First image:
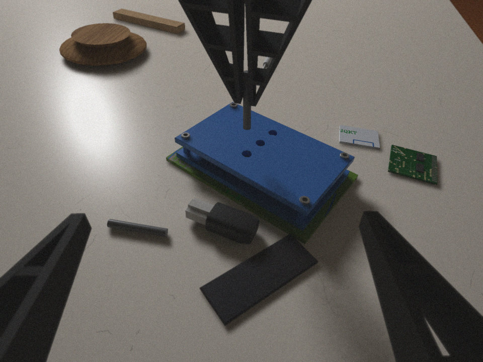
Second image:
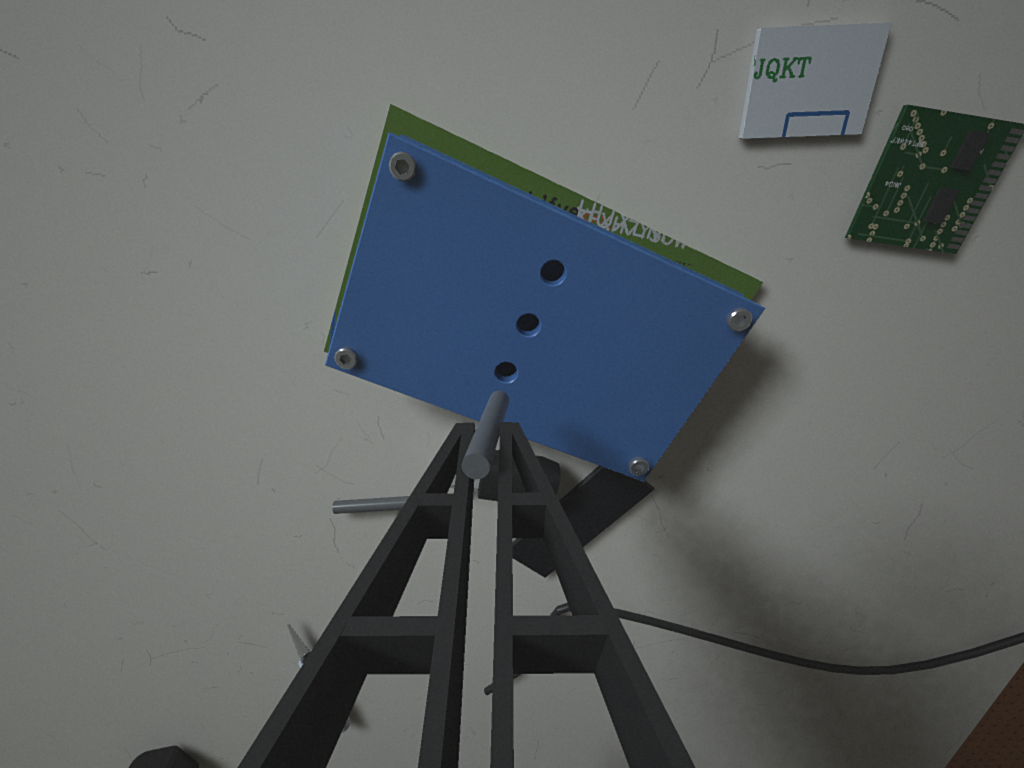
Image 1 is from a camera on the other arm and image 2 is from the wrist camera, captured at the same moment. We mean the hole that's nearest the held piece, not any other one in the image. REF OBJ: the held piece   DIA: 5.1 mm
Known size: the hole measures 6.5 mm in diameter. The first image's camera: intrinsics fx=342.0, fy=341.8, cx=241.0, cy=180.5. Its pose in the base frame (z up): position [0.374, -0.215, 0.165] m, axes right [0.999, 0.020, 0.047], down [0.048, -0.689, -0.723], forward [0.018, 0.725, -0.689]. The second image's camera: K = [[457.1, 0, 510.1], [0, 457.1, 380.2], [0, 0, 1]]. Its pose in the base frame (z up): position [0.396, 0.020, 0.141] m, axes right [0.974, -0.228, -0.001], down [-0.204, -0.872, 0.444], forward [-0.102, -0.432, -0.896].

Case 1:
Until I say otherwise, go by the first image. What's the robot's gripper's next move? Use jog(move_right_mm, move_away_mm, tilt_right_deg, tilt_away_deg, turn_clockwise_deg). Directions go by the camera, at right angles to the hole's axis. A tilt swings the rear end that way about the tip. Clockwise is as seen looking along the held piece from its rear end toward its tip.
jog(1.2, -1.7, 4, -10, 0)
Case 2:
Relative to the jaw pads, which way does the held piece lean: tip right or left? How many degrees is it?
Right, 5°
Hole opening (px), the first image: (247, 153)
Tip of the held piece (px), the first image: (247, 128)
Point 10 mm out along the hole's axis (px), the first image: (247, 141)
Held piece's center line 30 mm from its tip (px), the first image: (247, 81)
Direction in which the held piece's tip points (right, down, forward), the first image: [0.01, 0.84, 0.55]
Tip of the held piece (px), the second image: (499, 400)
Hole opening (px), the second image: (506, 372)
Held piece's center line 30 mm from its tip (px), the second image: (480, 452)
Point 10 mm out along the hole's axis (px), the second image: (505, 388)
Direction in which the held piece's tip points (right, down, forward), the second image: [0.10, -0.29, 0.95]
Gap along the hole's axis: 19 mm
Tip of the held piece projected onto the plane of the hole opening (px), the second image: (501, 368)
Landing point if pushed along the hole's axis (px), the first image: (245, 151)
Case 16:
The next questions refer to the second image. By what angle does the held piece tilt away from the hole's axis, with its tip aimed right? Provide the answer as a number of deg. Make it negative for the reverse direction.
6
